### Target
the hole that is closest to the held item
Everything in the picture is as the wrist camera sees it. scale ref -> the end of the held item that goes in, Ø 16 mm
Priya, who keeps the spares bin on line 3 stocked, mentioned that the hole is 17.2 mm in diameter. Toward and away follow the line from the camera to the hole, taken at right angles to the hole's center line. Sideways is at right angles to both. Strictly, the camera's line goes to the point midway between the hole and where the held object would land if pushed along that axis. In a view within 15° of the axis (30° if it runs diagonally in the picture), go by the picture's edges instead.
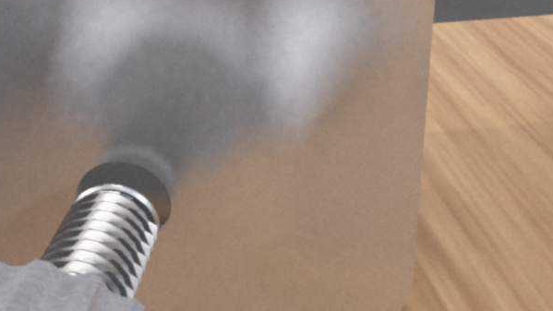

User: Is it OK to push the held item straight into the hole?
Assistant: Yes. It's lined up and straight, so slide it straight in.
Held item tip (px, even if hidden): (115, 220)
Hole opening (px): (123, 203)
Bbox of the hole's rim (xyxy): [75, 161, 171, 242]
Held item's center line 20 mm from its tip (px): (78, 298)
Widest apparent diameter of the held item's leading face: 85 px
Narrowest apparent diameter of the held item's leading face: 68 px
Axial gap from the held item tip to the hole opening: 5.5 mm
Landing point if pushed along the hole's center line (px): (124, 202)
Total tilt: 0 deg
